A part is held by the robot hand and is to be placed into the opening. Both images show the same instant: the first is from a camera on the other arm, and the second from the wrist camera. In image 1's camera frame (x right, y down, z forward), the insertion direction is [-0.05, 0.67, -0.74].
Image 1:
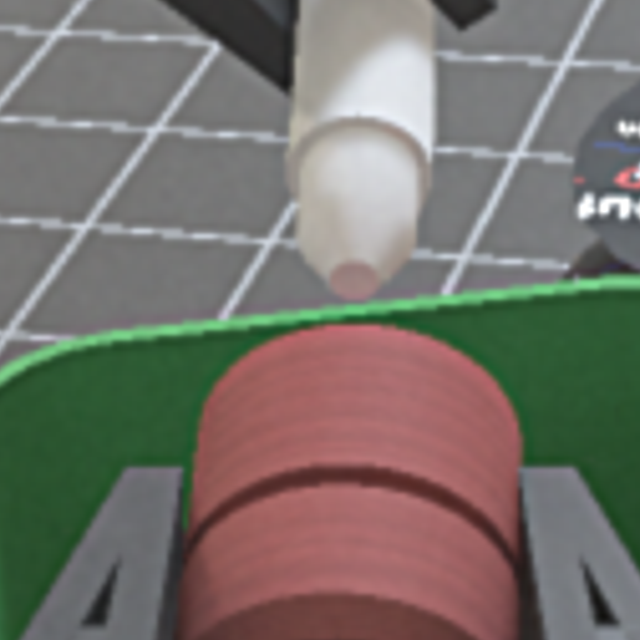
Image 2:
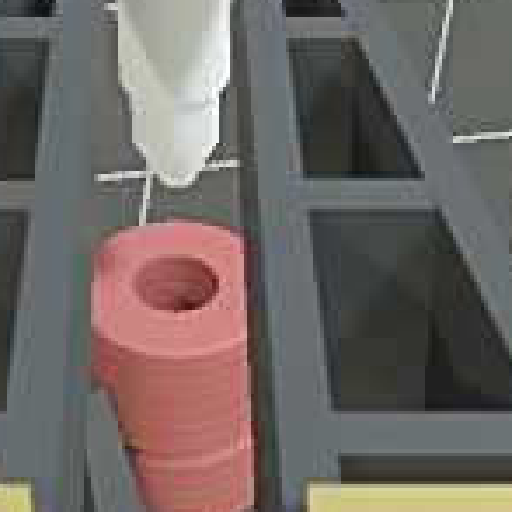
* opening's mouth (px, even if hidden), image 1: [359, 442]
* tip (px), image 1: [354, 280]
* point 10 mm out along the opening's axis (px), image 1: [366, 342]
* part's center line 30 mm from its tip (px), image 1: [365, 37]
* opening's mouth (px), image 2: [176, 283]
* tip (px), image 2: [176, 176]
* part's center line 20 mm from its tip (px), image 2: [172, 4]
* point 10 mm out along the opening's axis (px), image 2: [176, 205]
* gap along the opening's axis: 15.0 mm
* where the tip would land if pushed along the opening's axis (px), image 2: [176, 294]
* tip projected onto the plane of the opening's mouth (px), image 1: [344, 426]
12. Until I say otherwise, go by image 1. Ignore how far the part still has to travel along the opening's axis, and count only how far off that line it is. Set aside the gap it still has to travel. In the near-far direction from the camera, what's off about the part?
It's too near the camera.
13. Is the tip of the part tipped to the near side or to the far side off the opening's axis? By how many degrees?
near side, 1 degree
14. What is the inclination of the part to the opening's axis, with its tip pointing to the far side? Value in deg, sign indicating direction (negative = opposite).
-1
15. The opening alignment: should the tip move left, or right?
right
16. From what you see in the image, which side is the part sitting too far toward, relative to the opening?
The left
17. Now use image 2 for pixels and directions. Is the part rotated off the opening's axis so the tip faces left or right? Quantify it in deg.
right, 1 degree
